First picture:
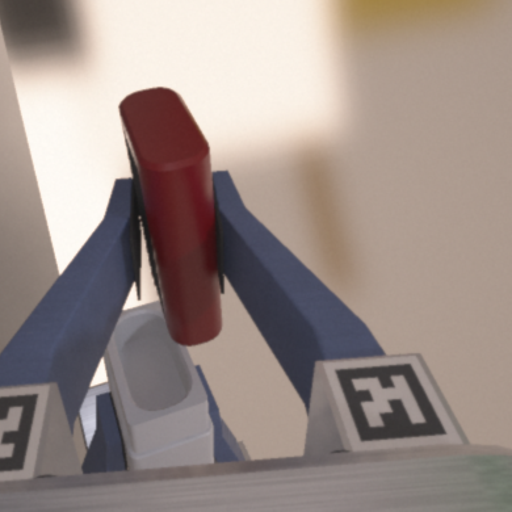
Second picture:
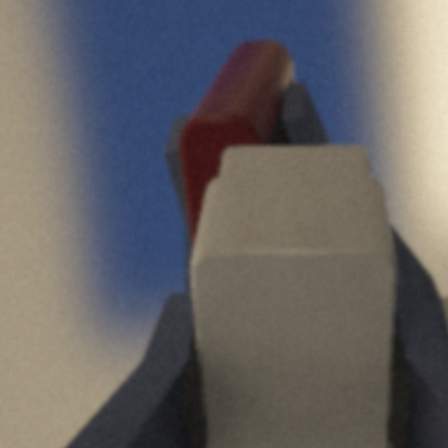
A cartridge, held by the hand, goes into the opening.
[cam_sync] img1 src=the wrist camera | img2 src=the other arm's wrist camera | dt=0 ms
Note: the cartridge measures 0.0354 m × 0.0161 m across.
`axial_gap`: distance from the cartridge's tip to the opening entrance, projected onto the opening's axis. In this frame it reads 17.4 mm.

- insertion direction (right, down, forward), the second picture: [0.00, 0.54, -0.84]
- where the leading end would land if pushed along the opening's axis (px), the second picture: (219, 249)
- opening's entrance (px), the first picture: (149, 355)
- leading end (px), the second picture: (226, 206)
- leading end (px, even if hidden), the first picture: (185, 299)
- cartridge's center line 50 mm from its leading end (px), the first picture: (167, 172)
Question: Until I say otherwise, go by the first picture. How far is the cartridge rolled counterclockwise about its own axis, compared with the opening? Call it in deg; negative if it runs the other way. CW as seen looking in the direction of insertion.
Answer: -4
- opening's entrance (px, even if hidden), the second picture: (298, 261)
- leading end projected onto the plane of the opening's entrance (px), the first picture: (187, 336)
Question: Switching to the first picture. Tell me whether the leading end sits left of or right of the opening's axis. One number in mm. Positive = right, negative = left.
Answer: 13
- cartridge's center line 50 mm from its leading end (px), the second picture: (258, 128)
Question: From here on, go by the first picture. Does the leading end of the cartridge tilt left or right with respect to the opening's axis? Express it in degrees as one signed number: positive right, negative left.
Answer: 3
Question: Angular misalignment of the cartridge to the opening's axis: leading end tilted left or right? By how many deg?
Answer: right, 3°
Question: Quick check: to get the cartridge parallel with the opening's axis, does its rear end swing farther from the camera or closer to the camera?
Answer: farther
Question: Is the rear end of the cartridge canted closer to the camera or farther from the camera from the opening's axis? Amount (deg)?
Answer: closer, 5°
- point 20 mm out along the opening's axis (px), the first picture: (144, 311)
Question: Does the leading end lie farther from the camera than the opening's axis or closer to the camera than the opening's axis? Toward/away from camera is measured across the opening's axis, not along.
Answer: farther
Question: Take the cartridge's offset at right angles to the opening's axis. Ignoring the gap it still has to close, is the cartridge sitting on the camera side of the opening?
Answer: No
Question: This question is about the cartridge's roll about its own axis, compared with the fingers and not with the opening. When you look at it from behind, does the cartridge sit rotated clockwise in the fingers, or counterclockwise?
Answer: counterclockwise
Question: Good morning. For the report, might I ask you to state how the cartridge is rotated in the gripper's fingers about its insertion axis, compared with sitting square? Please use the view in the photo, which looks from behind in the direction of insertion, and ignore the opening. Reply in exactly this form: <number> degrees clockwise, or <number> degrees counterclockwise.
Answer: 12 degrees counterclockwise
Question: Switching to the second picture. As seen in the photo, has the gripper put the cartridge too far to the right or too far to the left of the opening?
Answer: It has put it too far to the left.
